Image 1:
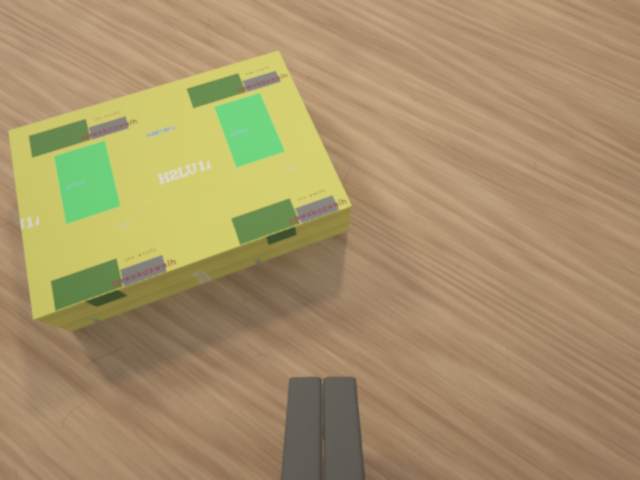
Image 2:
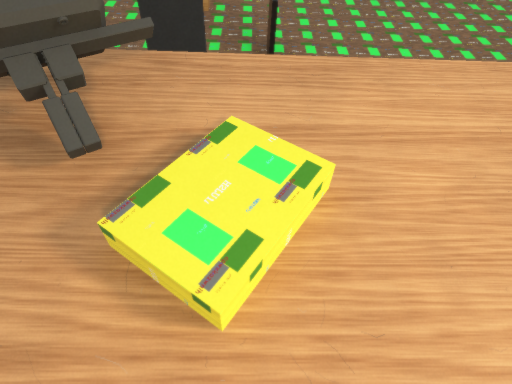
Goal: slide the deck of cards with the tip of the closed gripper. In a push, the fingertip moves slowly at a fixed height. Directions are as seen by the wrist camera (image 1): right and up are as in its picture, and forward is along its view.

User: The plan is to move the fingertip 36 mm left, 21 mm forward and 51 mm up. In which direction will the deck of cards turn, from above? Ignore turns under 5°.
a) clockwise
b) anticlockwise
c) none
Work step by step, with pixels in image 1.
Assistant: The push goes from (322, 396) to (209, 216).
In image 1, it goes mostly up.
The center of mass is at (182, 181). Projected to the push's height, it's at (177, 174).
The push's line passes through the center of mass.
Pushing up, through the center of mass, slides it with almost no turn.
Answer: c

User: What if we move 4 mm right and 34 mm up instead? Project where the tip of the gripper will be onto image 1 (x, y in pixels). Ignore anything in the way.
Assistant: (338, 271)
